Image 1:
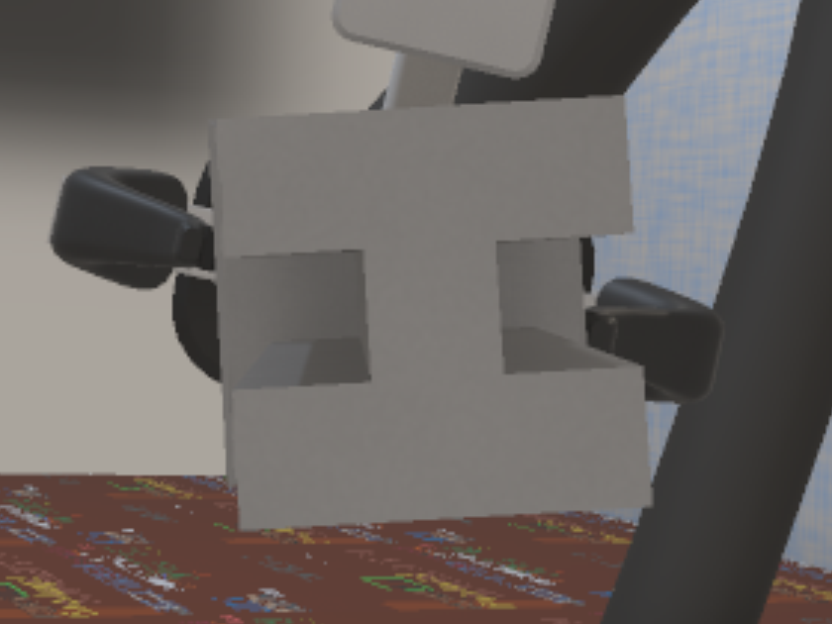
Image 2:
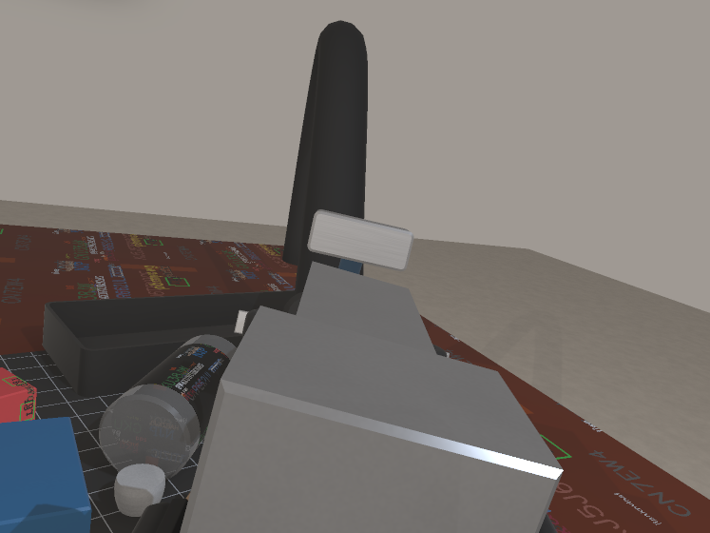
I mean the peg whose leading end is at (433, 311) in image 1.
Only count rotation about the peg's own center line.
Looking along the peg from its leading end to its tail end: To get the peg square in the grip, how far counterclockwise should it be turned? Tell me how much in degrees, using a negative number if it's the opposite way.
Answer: -16.0
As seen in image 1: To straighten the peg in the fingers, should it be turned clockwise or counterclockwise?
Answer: Clockwise
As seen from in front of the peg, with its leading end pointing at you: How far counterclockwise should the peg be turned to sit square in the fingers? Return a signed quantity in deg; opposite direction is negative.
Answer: -16.0
